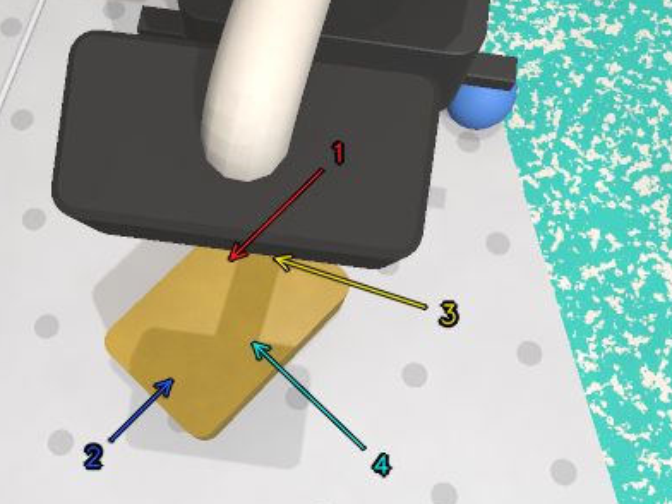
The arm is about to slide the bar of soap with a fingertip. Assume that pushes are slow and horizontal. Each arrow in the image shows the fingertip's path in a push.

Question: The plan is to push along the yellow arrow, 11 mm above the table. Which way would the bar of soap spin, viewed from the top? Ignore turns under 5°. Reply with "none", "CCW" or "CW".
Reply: CCW
